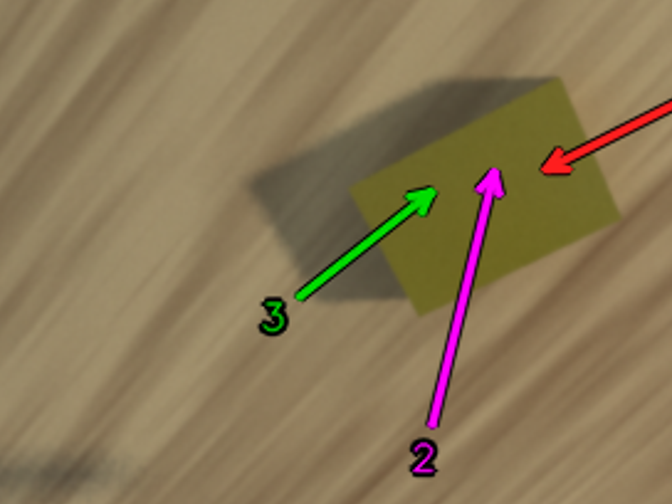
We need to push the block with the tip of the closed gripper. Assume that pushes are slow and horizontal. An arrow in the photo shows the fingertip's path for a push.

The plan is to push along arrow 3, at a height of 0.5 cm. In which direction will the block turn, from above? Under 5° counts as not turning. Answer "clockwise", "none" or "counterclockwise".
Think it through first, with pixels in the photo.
The push goes from [300, 296] to [431, 192].
In the photo, it goes mostly right.
The center of mass is at [488, 198].
The push's line passes above the center of mass.
Pushing right, above the center of mass, turns it clockwise.
Answer: clockwise
